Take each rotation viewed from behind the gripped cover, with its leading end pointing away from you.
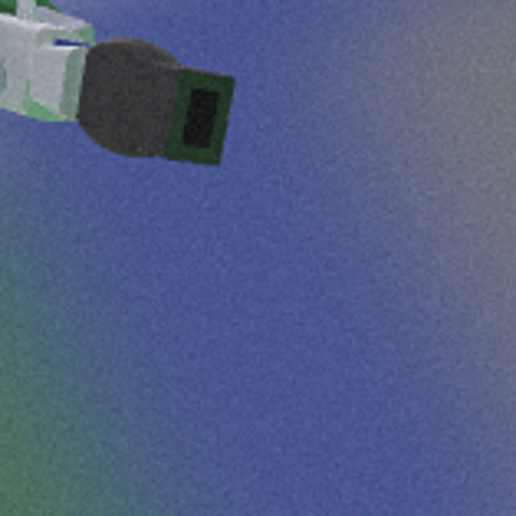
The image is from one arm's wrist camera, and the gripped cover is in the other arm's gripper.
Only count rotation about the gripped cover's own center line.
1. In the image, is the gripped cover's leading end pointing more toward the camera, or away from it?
toward

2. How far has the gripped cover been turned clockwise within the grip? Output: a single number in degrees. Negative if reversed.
-26
